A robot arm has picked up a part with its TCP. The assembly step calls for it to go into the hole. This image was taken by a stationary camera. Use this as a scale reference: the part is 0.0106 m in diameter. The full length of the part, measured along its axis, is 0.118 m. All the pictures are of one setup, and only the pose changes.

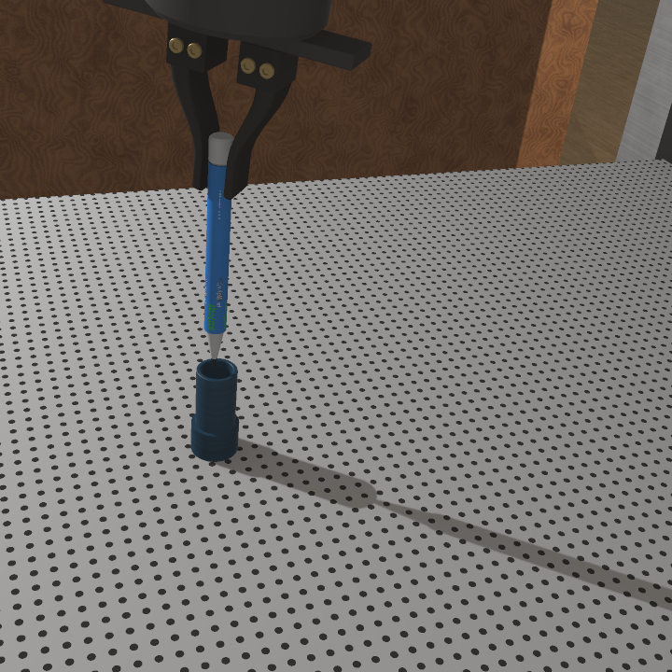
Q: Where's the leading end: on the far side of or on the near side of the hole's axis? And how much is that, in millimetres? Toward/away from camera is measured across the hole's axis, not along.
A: near side, 0.3 mm

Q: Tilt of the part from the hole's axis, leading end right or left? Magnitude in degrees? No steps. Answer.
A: 0 degrees

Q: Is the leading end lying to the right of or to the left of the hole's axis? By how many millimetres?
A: left, 1.6 mm

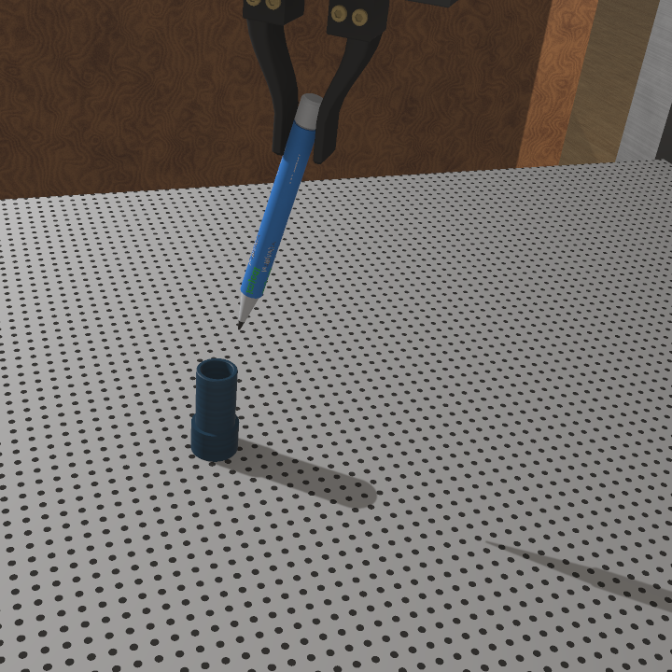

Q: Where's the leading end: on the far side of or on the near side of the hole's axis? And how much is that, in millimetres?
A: near side, 7.7 mm

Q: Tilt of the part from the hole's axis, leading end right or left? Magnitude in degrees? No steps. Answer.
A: left, 12 degrees

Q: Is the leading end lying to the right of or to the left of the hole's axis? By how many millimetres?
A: right, 9.6 mm

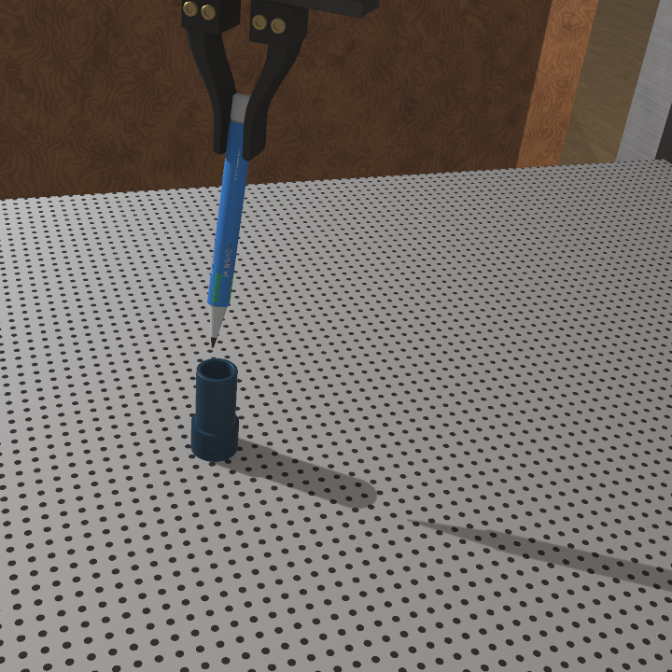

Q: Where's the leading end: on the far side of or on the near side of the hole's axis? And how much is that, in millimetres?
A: near side, 5.0 mm

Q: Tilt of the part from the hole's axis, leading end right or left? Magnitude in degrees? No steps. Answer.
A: left, 5 degrees

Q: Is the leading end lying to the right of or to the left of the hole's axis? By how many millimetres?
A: left, 2.5 mm

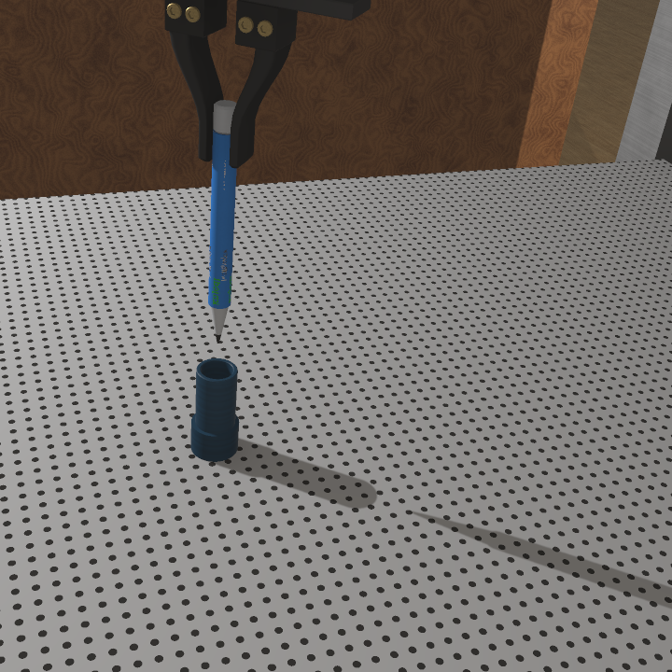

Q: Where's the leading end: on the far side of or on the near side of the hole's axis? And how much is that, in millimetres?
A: 0.0 mm

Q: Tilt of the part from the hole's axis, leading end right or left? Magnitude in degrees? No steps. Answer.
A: 0 degrees

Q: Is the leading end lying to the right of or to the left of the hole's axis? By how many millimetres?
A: 0.0 mm

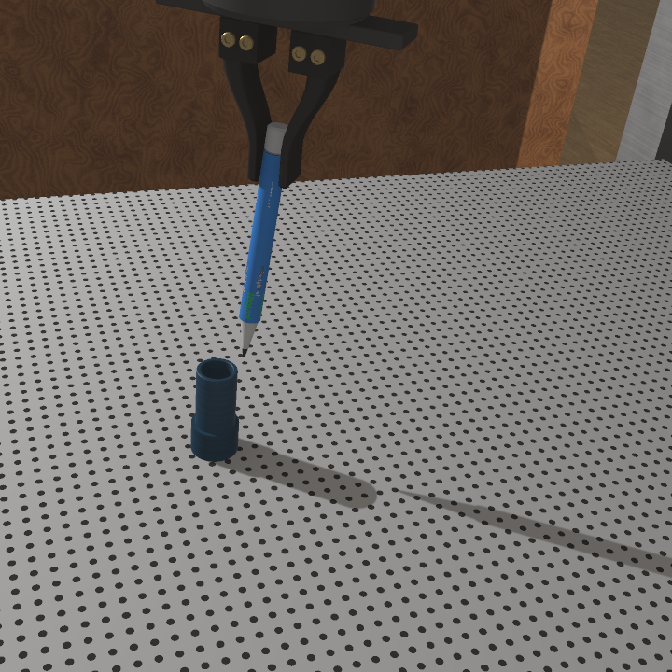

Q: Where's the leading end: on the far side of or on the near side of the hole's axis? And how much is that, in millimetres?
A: far side, 5.7 mm

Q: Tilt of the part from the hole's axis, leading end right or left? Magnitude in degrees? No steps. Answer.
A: left, 5 degrees

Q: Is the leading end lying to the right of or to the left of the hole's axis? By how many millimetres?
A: right, 12.8 mm

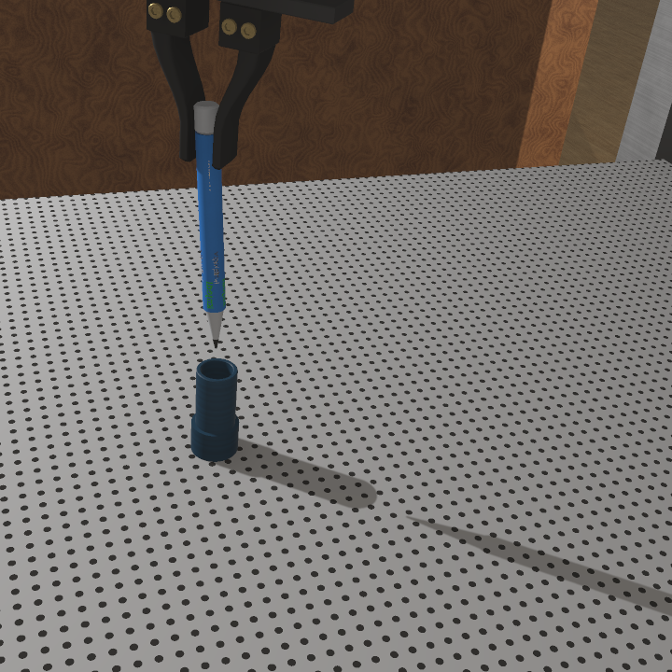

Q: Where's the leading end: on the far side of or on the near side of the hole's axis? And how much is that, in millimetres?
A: near side, 3.8 mm

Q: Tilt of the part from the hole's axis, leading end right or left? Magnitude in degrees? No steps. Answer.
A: right, 4 degrees

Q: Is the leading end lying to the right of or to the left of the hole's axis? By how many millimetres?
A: left, 0.9 mm

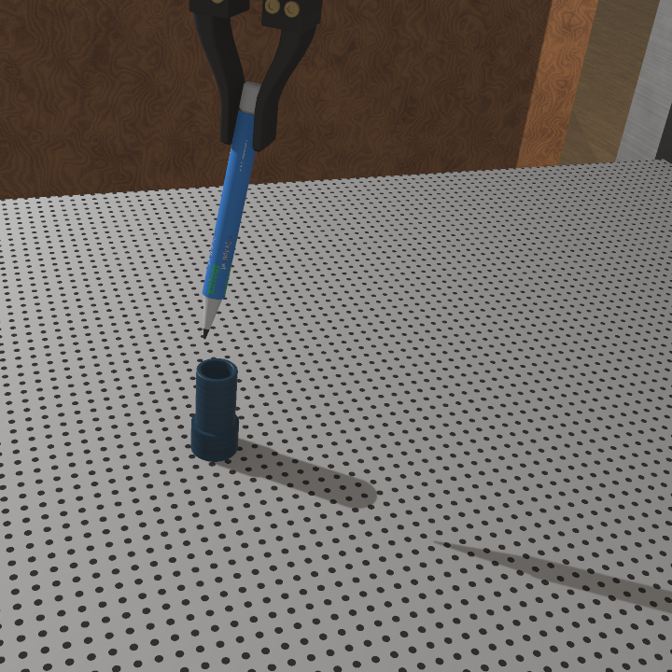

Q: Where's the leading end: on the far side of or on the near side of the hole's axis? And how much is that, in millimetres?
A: near side, 11.0 mm

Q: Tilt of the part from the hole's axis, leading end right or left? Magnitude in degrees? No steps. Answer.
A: left, 9 degrees

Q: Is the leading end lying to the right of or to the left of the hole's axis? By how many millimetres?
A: left, 6.4 mm

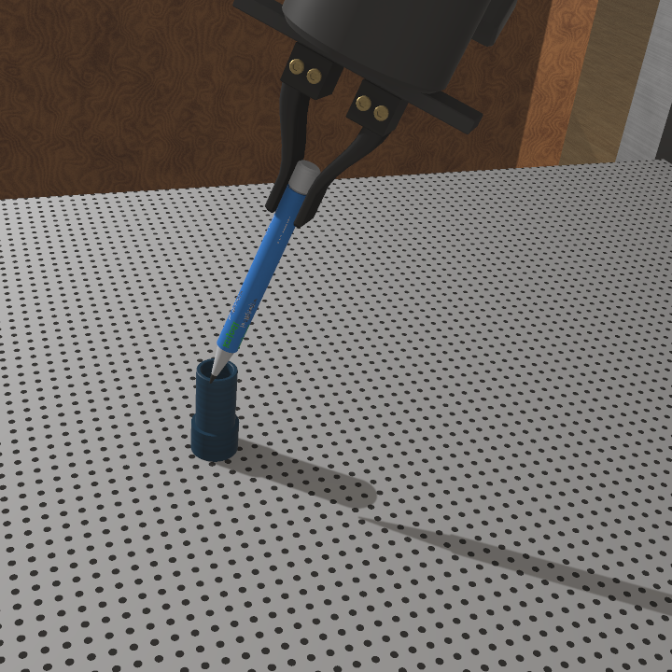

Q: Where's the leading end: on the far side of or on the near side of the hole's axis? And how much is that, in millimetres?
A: near side, 14.1 mm

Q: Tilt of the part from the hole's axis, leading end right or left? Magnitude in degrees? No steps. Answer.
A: left, 19 degrees

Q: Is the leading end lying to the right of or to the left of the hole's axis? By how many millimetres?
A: left, 3.0 mm
